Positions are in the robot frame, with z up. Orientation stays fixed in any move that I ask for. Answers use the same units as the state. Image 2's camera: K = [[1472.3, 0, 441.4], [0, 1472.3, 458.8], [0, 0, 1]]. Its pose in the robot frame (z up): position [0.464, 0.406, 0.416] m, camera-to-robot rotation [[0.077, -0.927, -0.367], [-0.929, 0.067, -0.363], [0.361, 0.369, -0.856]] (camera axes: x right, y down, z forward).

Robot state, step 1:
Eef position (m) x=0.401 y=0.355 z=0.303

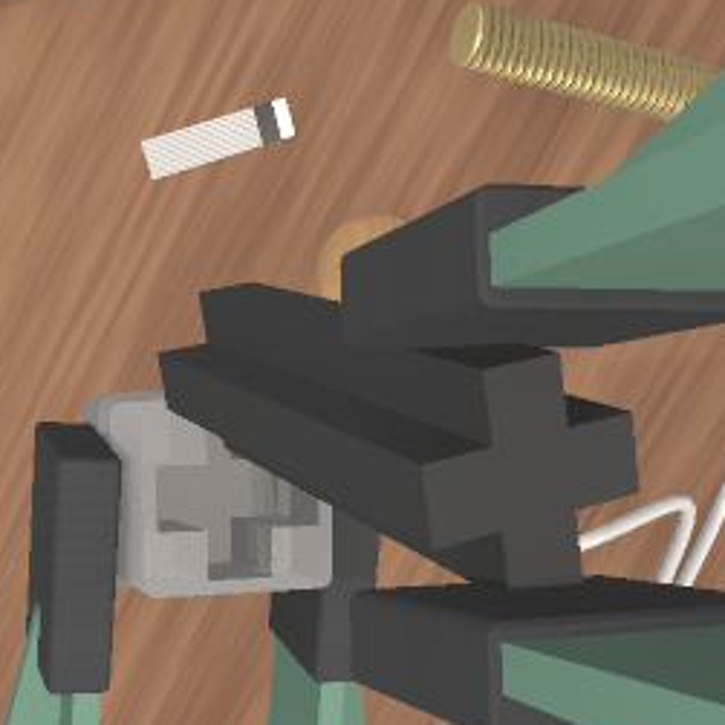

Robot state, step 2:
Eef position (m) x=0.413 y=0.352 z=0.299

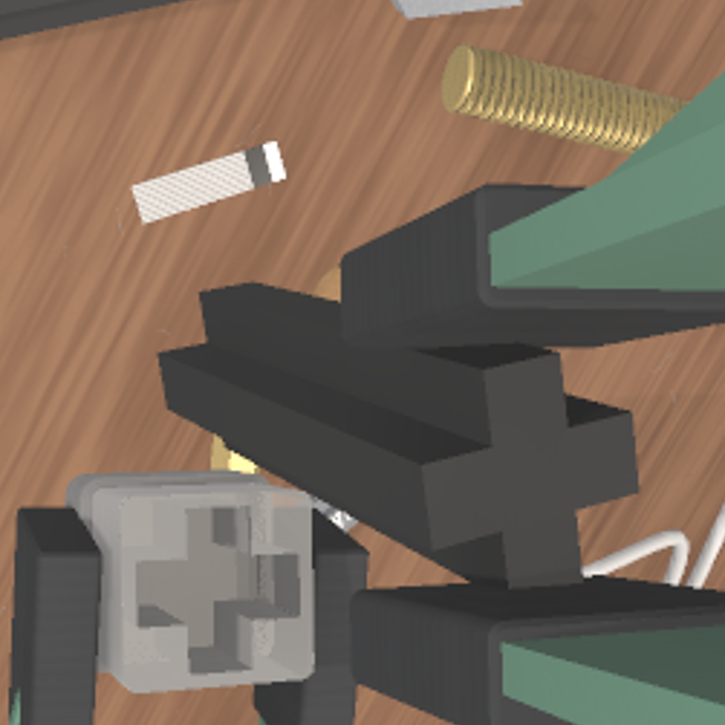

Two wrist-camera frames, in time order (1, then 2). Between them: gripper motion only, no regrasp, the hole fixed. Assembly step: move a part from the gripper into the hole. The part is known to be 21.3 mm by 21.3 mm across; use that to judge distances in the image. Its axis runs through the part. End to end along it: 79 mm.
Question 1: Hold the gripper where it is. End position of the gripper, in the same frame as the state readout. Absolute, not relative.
x=0.413 y=0.352 z=0.299
